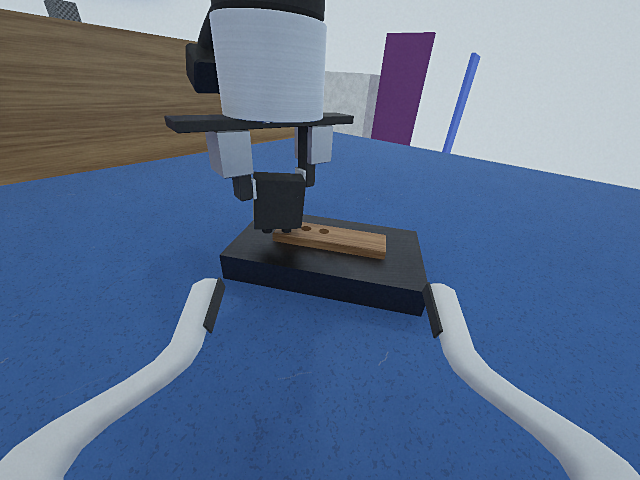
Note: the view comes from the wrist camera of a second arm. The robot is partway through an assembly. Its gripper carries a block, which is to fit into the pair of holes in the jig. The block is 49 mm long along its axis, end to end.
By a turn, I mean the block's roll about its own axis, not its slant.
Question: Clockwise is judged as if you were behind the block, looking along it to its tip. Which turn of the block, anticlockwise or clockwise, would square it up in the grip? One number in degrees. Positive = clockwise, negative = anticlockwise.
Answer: -23
